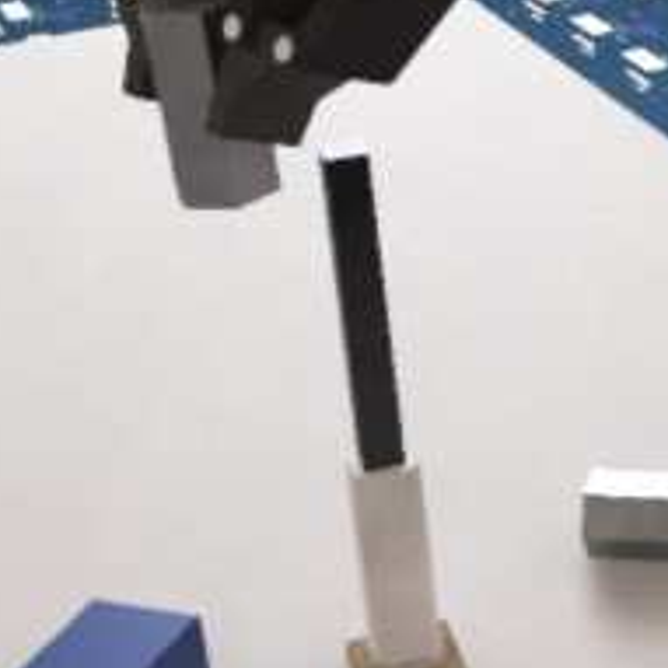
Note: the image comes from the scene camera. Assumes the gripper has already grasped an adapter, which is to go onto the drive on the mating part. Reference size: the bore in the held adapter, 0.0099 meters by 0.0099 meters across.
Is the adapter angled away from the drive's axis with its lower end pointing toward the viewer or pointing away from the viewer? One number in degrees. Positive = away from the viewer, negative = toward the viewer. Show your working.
Lower end at [228, 189]
30 mm back along its center line: [201, 48]
If it were straight, that would be at [206, 47]
The difference has a component of 0.4 px toward the viewer
At about 1.68 px/mm, that's 0.4 / 1.68 = 0.2 mm
Its back end leans asin(0.2 / 30) = 0° that way
Final answer: 0

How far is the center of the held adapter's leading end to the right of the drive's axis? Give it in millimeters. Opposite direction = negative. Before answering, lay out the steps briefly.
Lower end at [228, 189], drive at [342, 148]
Gap along the axis ≈ 1.6 mm
Pushed straight on, it lands at [229, 196]
Its miss has a component of 118.7 px to the left
Scale that way ≈ 4.99 px/mm
Offset = 118.7 / 4.99 = 23.8 mm
Final answer: -23.8

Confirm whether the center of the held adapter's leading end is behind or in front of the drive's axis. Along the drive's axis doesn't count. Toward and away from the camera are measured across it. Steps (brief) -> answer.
Lower end at [228, 189], drive at [342, 148]
Gap along the axis ≈ 1.6 mm
Pushed straight on, it lands at [229, 196]
Its miss has a component of 35.4 px toward the viewer
Scale that way ≈ 1.83 px/mm
Offset = 35.4 / 1.83 = 19.3 mm
Final answer: In front

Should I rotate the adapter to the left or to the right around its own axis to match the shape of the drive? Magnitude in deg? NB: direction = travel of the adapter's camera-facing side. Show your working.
Across its lower end, its midline runs from [179, 198] to [277, 180]
Matched to the drive, that would run from [178, 198] to [277, 180]
So it's rolled about 1° to the right
Final answer: Left, 1°
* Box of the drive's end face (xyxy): [316, 137, 369, 159]
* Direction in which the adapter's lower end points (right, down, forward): [0.04, 0.88, 0.47]
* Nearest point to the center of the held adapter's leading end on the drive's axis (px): [341, 141]
